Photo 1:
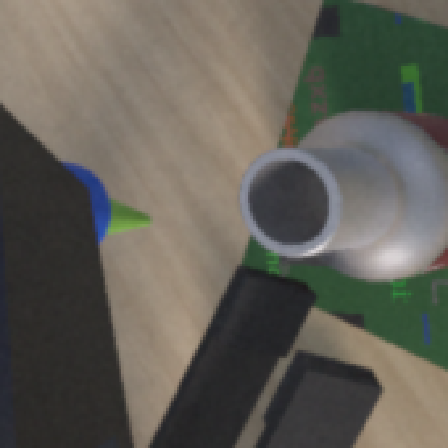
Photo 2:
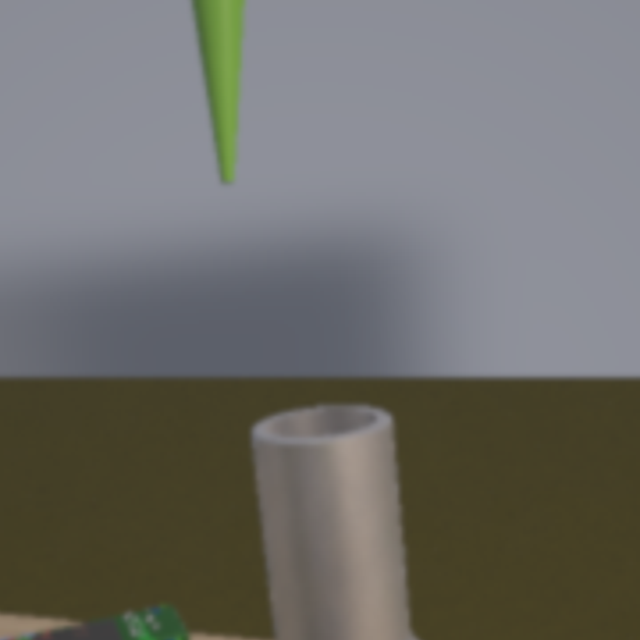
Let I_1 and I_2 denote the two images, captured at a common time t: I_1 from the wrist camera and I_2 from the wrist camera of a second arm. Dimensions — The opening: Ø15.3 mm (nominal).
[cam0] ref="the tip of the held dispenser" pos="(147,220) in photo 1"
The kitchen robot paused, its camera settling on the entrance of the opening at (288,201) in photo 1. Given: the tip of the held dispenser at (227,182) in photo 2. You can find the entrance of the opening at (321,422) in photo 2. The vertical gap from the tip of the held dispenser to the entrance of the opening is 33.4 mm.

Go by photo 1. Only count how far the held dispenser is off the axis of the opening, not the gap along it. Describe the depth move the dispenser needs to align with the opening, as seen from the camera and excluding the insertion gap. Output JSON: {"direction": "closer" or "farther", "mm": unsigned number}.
{"direction": "closer", "mm": 11}
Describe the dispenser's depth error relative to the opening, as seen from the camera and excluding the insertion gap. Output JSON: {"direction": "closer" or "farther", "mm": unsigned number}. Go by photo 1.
{"direction": "farther", "mm": 11}
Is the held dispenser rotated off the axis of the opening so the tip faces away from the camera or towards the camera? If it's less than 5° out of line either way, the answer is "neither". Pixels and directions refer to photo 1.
away
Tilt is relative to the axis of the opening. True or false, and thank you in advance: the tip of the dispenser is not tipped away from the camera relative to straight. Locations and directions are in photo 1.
False
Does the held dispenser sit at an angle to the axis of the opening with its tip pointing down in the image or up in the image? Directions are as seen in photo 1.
down
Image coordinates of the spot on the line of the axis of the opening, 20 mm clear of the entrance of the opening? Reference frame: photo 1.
(242,206)
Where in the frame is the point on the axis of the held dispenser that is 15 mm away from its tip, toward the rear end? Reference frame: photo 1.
(111,216)
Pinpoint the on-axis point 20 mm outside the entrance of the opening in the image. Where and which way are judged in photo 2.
(306,276)
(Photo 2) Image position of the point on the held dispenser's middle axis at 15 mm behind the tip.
(221,56)
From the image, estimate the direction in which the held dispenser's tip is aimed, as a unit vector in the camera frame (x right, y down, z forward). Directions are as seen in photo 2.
[0.04, 0.99, 0.14]
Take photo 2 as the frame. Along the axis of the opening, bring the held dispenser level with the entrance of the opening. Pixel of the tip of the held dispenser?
(257,442)
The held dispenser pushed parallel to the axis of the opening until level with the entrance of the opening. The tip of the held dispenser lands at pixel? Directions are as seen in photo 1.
(232,211)
